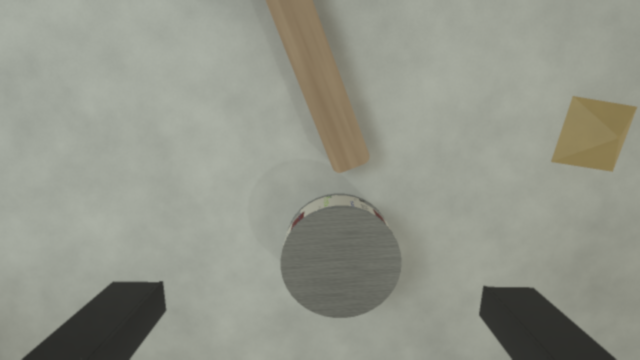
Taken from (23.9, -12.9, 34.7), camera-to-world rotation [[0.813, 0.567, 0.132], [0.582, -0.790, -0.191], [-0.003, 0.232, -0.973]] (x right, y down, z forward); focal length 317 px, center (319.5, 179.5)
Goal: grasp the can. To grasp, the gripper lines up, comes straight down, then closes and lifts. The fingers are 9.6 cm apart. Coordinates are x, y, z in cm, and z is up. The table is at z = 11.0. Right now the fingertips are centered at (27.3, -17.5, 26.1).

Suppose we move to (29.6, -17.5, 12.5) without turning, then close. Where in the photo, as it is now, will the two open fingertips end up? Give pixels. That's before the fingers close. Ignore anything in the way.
(283, 202) and (414, 204)

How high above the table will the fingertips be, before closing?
1.5 cm

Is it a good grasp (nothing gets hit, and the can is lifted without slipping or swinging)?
No.
